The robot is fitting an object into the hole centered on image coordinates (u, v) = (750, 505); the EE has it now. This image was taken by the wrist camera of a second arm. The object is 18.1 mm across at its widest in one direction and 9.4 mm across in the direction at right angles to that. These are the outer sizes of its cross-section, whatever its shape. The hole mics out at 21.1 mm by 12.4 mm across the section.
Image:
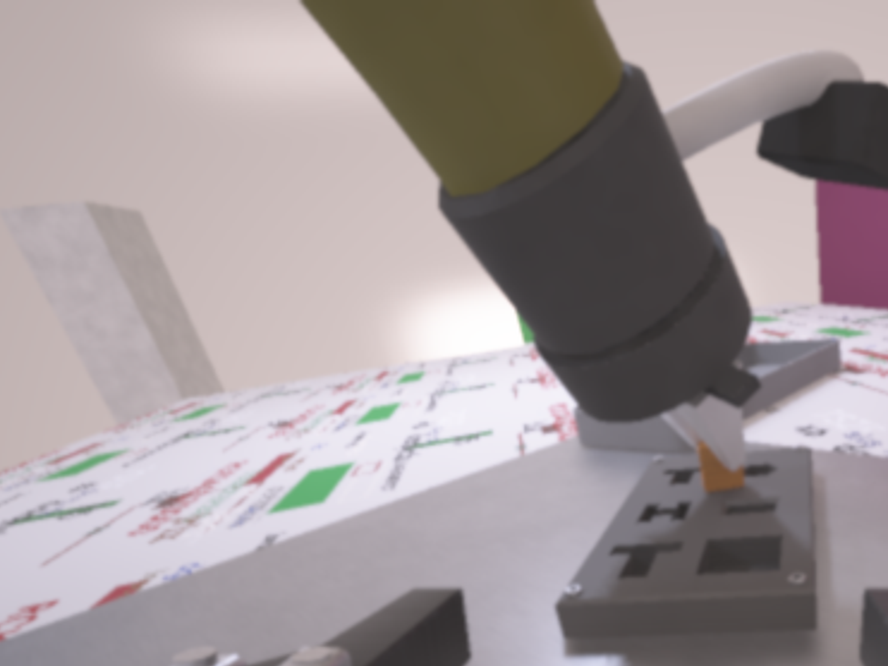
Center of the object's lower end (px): (723, 486)
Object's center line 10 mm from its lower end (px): (721, 465)
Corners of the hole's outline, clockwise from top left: (727, 502), (776, 498), (775, 509), (723, 513)
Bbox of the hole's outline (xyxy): [723, 498, 776, 513]
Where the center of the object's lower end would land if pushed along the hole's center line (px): (723, 488)
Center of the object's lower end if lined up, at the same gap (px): (750, 503)

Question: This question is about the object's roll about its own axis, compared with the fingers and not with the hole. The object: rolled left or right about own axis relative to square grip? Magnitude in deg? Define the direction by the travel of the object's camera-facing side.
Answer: Can't tell exactly from this view: probably between 56.0° left and 28.0° left. A closer look or another angle would help.

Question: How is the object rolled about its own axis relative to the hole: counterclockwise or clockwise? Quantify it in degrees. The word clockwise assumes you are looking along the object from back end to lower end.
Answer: Hard to tell from this view: somewhere between 3.0° clockwise and 26.0° counterclockwise. I'd look again from closer, or from another side.

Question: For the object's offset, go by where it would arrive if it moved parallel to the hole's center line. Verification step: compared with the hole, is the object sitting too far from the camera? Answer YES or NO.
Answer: YES

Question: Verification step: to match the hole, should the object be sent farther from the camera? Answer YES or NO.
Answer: NO
